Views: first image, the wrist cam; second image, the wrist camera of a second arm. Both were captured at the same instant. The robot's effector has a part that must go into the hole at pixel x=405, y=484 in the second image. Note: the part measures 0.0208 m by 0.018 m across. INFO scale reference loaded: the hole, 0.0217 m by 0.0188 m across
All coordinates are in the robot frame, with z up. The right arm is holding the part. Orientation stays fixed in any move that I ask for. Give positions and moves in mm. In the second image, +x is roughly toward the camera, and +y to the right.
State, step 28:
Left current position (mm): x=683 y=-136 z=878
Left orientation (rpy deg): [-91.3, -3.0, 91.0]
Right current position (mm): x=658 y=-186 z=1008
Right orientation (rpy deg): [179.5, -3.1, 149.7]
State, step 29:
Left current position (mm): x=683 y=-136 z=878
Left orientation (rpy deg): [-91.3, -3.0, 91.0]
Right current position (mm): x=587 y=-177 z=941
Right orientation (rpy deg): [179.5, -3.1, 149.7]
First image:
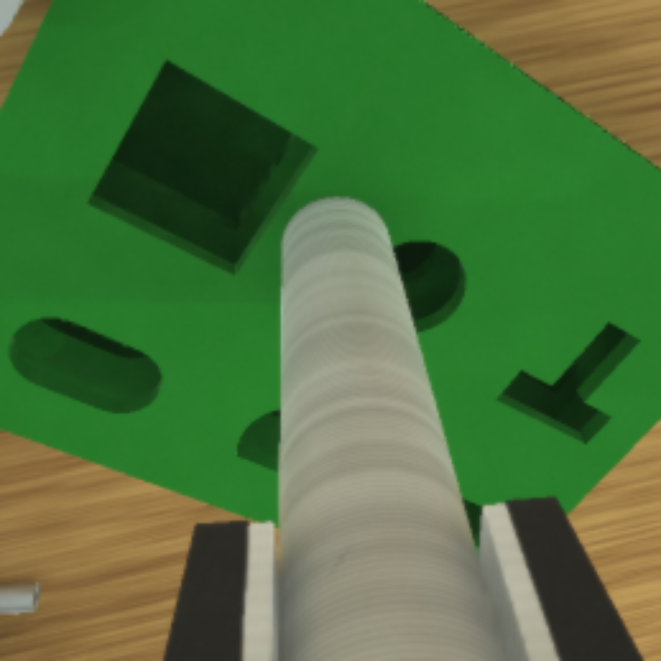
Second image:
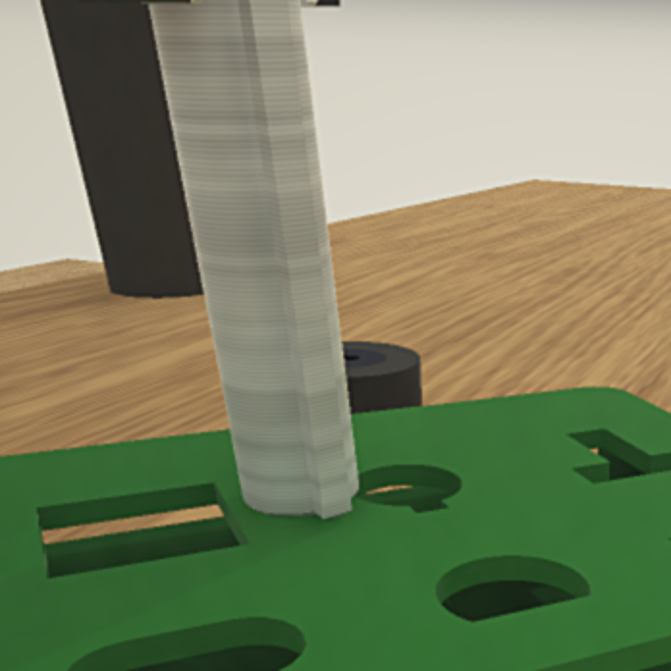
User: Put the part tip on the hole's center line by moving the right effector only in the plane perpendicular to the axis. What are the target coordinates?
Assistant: x=580 y=-161 z=941
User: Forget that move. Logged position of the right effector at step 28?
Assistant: x=658 y=-186 z=1008
